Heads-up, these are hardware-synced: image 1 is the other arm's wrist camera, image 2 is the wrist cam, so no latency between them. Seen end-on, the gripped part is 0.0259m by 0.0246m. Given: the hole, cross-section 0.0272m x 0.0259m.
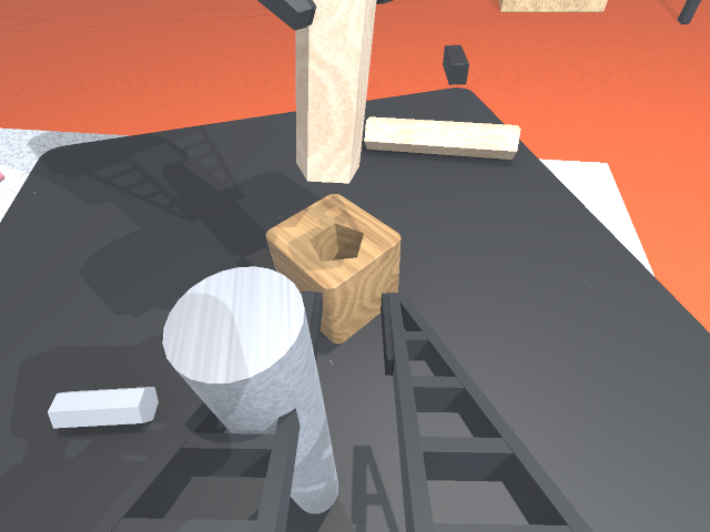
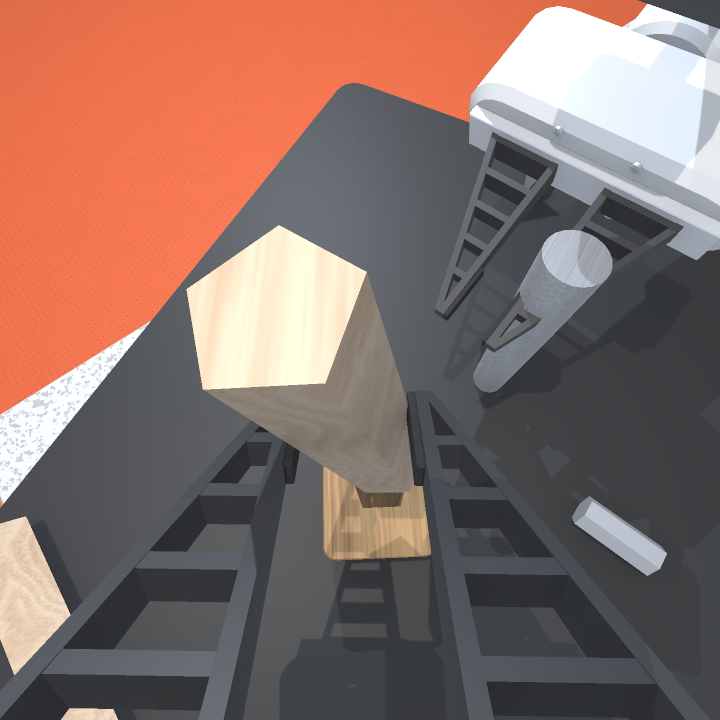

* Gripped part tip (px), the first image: [328, 169]
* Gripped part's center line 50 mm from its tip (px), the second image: [362, 428]
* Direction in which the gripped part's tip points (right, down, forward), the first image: [-0.09, 0.76, 0.64]
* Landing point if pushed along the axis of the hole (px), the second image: [381, 479]

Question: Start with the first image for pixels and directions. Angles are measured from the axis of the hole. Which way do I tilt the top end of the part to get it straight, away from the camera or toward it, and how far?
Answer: Toward the camera, 7 degrees

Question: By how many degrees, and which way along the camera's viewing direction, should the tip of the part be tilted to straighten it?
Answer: 7° away from the camera
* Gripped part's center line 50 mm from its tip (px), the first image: [335, 26]
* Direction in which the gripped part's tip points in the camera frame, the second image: [0.19, 0.38, 0.91]
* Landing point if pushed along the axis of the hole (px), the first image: [336, 243]
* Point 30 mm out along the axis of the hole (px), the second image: [383, 469]
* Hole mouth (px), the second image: [380, 480]

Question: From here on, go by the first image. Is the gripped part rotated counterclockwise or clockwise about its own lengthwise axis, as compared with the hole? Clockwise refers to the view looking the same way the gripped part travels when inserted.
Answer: Clockwise
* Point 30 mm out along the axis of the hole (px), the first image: [331, 192]
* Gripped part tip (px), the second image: [387, 461]
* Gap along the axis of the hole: 42.3 mm
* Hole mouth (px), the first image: [337, 242]

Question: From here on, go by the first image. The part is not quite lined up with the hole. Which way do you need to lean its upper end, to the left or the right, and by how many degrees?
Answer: To the left, 9°

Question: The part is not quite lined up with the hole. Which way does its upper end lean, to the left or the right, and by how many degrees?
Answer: To the right, 9°

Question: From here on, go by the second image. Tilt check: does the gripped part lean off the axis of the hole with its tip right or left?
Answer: Right

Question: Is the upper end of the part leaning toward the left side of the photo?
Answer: Yes
